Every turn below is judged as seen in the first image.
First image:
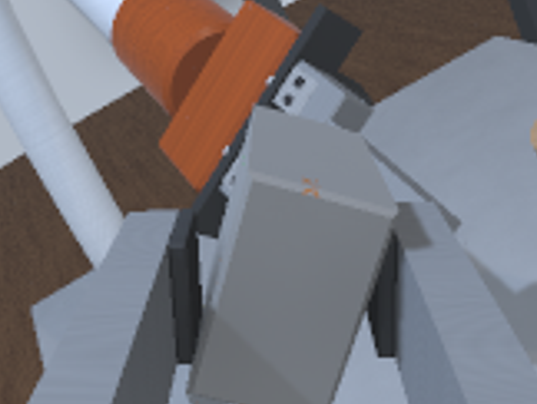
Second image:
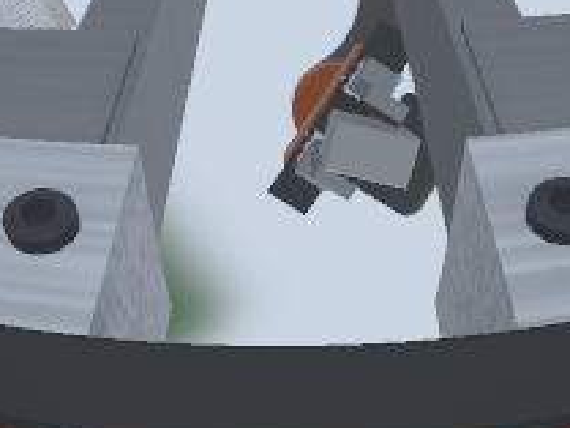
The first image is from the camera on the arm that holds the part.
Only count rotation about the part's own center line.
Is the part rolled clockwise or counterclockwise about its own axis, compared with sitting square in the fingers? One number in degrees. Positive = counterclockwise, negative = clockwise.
-18
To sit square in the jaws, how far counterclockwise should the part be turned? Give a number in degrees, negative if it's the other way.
18
